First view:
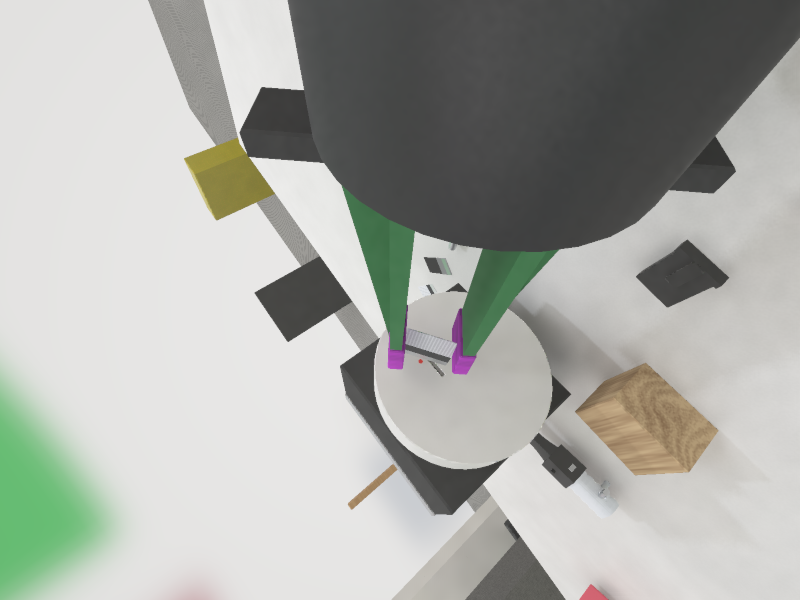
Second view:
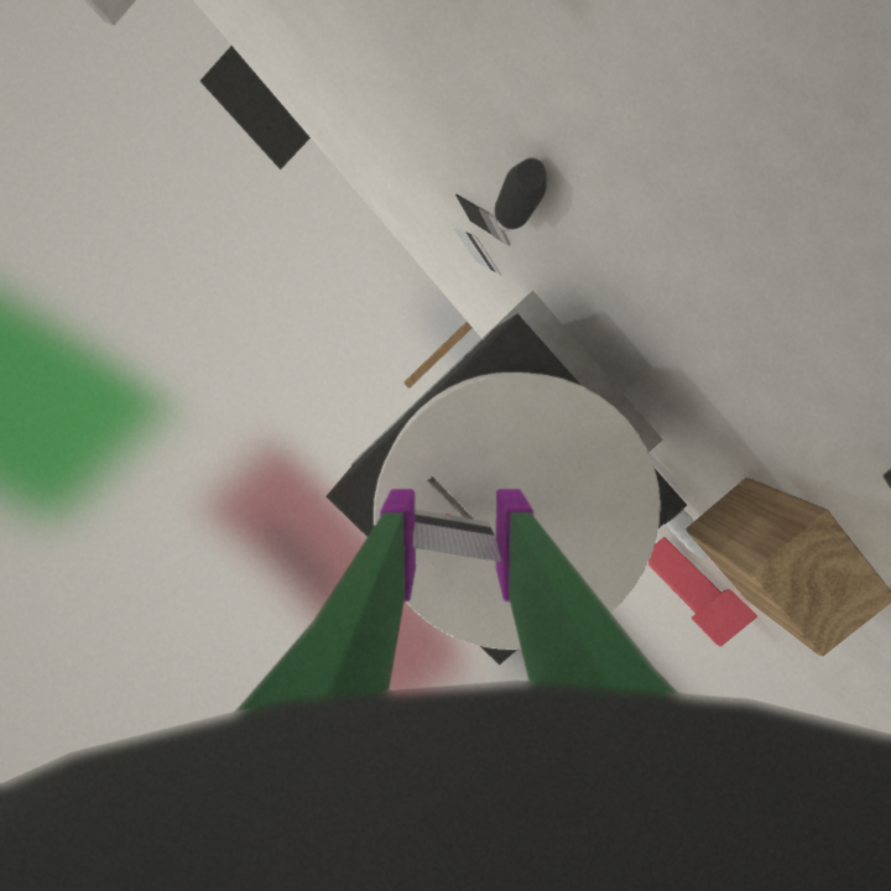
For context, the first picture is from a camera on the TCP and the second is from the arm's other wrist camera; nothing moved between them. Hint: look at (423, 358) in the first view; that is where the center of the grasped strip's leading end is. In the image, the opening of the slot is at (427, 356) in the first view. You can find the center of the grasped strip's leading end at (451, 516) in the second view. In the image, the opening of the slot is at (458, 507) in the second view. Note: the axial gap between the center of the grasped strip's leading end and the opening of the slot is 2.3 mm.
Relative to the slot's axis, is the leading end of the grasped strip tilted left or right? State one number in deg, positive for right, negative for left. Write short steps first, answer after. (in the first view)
Leading end at (423, 358)
20 mm back along its center line: (431, 341)
If it were straight, that would be at (429, 339)
The difference has a component of 2.7 px right
At about 2.5 px/mm, that's 2.7 / 2.5 = 1.1 mm
Its back end leans asin(1.1 / 20) = 3° that way, so its leading end points left
Answer: -3

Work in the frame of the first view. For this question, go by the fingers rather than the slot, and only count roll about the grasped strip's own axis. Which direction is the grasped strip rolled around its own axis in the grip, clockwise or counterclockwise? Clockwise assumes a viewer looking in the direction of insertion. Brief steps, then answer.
Across its leading end, its midline runs from (401, 351) to (444, 364)
Square in the fingers, that would run from (400, 355) to (445, 360)
So it's rolled about 12° clockwise
Answer: clockwise

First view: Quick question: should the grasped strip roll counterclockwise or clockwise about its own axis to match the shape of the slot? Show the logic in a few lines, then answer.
Across its leading end, its midline runs from (401, 351) to (444, 364)
Matched to the slot, that would run from (408, 341) to (438, 375)
So it's rolled about 35° counterclockwise
Answer: clockwise

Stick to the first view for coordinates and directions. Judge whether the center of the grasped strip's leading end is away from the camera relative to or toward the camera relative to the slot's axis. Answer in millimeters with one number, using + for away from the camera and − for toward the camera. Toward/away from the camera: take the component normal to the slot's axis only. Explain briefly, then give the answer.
The first view: leading end at (423, 358), slot at (427, 356)
The second view: leading end at (451, 516), slot at (458, 507)
Let g be the gap along the axis, d the offset away from the first view's camera, and s the offset to the right in the first view
s ≈ -1.5 mm
In the first view it looks -1.3 mm out along the axis: 0.39 g + 0.92 d + 0.01 s = -1.3
In the second view it looks 2.1 mm out along the axis: 0.3 g - 0.87 d + 0.39 s = 2.1
Solving: g = 2.2 mm, d = -2.3 mm
Answer: -2.3

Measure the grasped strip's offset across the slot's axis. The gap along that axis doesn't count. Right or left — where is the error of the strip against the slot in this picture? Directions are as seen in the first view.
Left
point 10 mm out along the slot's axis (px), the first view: (430, 348)
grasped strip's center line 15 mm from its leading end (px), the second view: (456, 537)
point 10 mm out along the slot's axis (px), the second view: (459, 518)
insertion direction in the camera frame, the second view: [-0.02, -0.17, 0.99]
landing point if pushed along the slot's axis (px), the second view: (450, 513)
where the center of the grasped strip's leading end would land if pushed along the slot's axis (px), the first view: (422, 359)

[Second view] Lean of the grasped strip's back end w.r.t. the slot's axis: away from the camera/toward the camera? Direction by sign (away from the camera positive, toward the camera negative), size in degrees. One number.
2

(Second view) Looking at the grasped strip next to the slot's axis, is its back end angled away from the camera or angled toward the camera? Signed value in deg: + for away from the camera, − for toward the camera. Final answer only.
2
